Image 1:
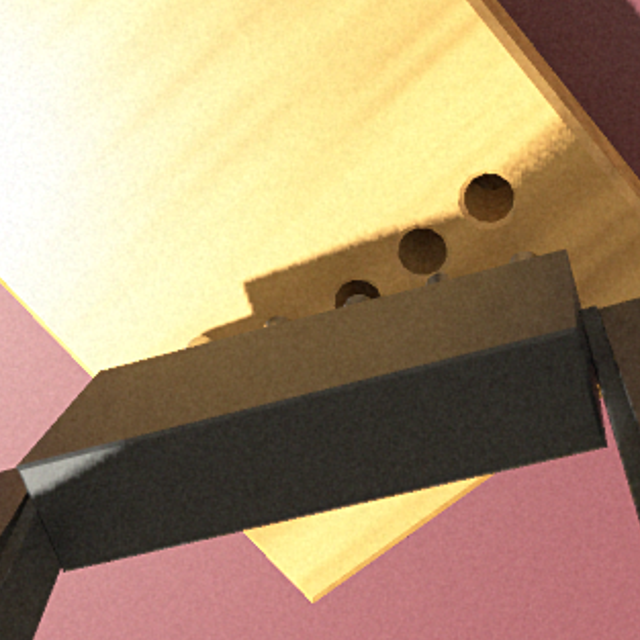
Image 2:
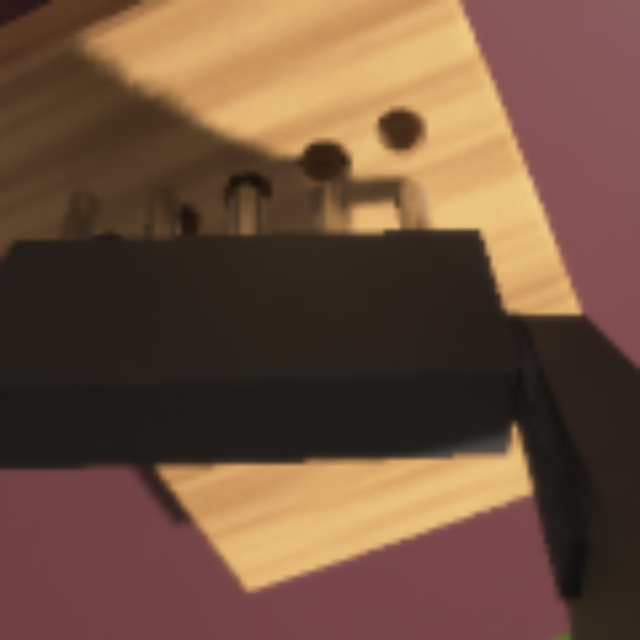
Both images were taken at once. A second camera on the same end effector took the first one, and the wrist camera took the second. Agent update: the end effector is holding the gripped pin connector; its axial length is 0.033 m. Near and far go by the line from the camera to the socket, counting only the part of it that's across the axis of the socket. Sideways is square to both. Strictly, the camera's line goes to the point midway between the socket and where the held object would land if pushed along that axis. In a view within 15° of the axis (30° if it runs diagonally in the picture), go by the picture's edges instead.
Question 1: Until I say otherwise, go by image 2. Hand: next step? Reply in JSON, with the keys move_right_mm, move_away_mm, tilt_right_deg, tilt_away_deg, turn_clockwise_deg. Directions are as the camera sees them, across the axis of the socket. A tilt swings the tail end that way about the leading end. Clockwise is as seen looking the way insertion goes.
{"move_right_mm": 0.3, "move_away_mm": 0.3, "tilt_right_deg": 0, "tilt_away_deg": -1, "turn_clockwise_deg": -24}
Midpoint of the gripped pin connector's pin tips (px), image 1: [359, 310]
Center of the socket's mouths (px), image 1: [357, 304]
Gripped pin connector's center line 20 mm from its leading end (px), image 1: [330, 388]
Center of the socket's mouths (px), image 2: [248, 194]
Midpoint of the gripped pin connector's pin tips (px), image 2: [246, 198]
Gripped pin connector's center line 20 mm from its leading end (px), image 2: [246, 319]
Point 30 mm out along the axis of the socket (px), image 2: [251, 386]
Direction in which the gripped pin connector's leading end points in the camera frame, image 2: [-0.05, -0.59, 0.80]
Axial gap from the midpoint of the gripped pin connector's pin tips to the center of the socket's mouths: 1.2 mm
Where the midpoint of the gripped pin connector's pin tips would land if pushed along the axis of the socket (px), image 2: [246, 192]
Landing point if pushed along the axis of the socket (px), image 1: [361, 306]
